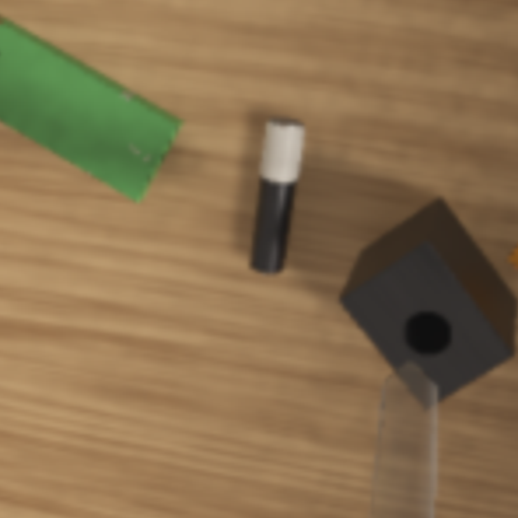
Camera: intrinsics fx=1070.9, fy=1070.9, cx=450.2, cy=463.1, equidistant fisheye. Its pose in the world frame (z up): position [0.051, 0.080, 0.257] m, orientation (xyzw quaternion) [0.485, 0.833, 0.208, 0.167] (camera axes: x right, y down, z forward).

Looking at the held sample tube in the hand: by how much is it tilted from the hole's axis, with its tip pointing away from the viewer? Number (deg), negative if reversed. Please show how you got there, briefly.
Tip at [410, 367]
50 mm back along its center line: [402, 506]
If it were straight, that would be at [381, 485]
The difference has a component of 16.5 px away from the viewer
At about 4.56 px/mm, that's 16.5 / 4.56 = 3.6 mm
Its rear end leans asin(3.6 / 50) = 4° that way, so its tip points toward the viewer
Answer: -4

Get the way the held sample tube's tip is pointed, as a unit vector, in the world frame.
[-0.05, -0.11, -0.99]

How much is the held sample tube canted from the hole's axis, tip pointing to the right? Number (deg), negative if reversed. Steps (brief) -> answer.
Tip at [410, 367]
50 mm back along its center line: [402, 506]
If it were straight, that would be at [381, 485]
The difference has a component of 25.7 px to the right
At about 5.46 px/mm, that's 25.7 / 5.46 = 4.7 mm
Its rear end leans asin(4.7 / 50) = 5° that way, so its tip points to the left
Answer: -5

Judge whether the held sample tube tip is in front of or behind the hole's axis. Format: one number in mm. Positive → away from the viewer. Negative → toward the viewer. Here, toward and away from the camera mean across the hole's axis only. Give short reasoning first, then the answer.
Tip at [410, 367], hole at [427, 333]
Gap along the axis ≈ 35.0 mm
Pushed straight in, it lands at [426, 307]
Its miss has a component of 24.5 px toward the viewer
Scale that way ≈ 3.61 px/mm
Offset = 24.5 / 3.61 = 6.8 mm
Answer: -6.8

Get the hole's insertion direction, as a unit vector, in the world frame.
[0.00, 0.00, -1.00]

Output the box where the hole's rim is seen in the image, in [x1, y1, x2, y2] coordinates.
[403, 310, 452, 355]

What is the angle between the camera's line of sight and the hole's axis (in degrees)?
24

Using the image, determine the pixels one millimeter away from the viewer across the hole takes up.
3.6

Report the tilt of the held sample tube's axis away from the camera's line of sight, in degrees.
31

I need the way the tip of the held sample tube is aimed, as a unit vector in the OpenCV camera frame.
[0.00, -0.59, 0.81]
